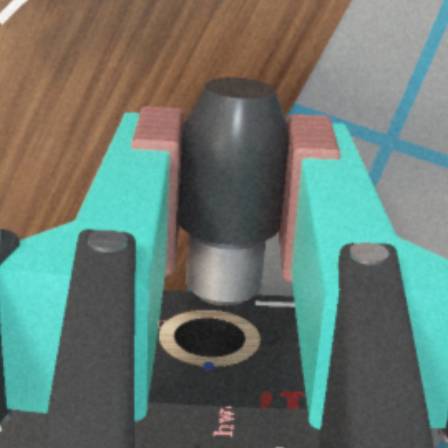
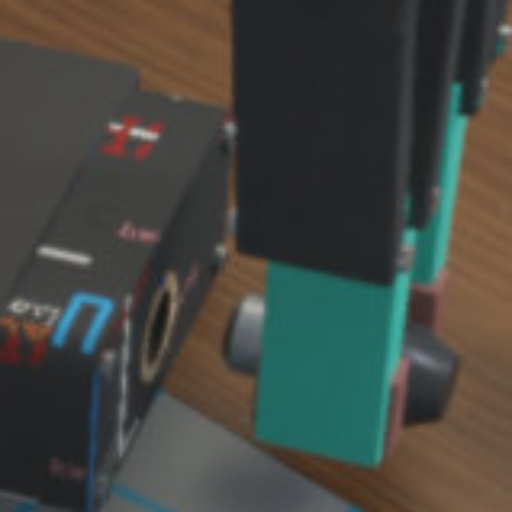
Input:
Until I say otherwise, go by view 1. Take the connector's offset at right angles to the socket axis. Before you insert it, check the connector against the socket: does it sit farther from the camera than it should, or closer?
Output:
Closer
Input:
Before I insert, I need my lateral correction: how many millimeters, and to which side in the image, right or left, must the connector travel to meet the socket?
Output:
2 mm, left
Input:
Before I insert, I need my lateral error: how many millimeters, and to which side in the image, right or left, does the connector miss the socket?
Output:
2 mm, right
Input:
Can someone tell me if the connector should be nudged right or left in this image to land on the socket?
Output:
It should be nudged left.
